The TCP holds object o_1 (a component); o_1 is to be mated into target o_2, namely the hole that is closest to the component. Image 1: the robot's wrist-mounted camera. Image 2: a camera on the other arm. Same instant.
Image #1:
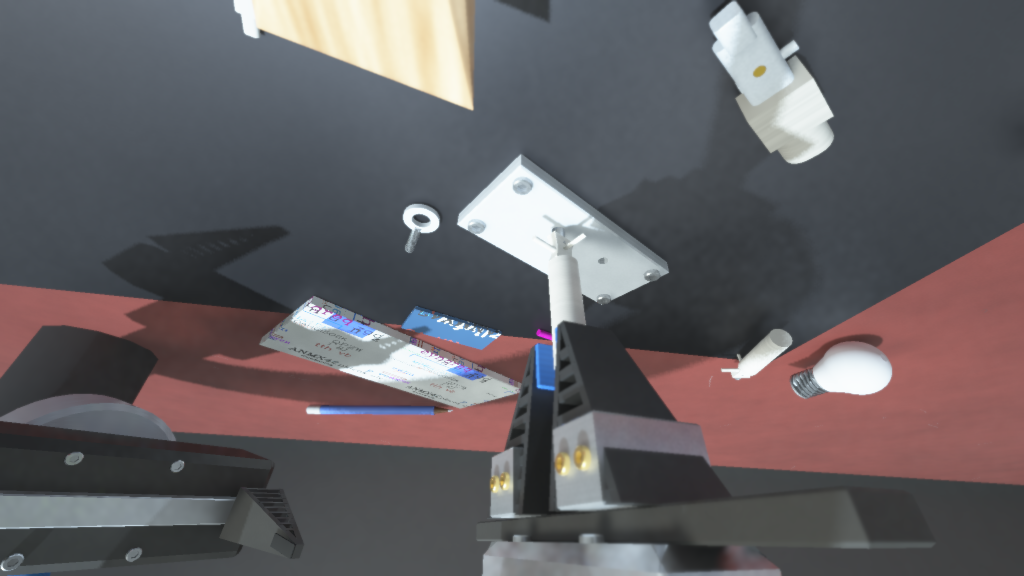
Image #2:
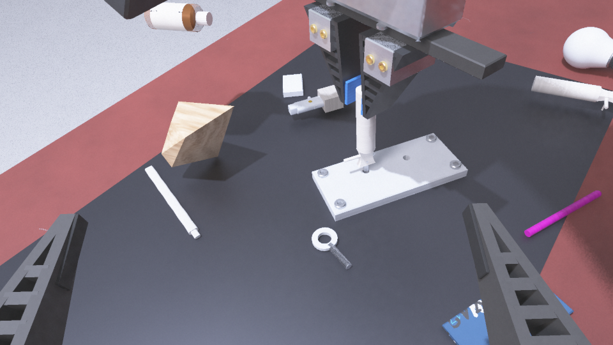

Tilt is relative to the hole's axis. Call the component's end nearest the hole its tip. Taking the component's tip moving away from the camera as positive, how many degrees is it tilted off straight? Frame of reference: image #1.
1.9°
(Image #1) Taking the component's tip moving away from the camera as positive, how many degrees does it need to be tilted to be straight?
-1.9°
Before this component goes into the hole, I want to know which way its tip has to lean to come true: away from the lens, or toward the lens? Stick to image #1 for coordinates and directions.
Toward the lens
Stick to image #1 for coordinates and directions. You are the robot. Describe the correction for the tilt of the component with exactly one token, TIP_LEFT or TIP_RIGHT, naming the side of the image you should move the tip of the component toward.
TIP_RIGHT
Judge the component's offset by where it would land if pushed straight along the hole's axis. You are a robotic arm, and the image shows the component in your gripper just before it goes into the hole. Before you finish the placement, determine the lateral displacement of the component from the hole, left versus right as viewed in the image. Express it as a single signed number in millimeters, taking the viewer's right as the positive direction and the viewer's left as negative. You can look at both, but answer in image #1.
+1.2 mm
